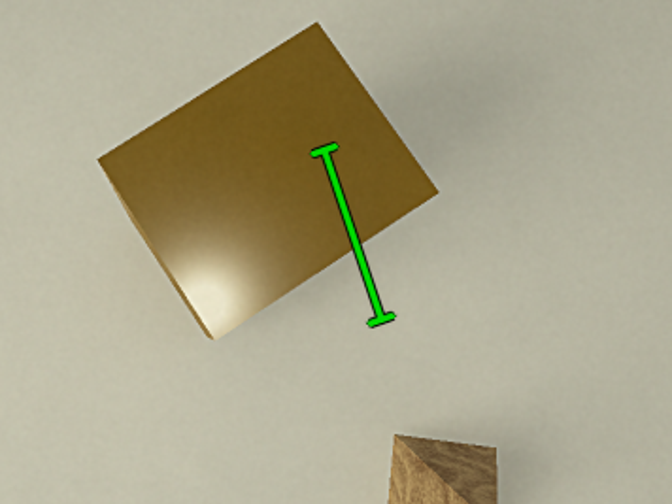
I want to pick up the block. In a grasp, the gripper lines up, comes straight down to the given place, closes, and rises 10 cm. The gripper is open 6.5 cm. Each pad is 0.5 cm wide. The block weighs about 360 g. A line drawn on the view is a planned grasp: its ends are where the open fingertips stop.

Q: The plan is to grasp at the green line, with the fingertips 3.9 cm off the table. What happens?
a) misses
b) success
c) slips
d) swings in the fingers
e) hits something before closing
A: e
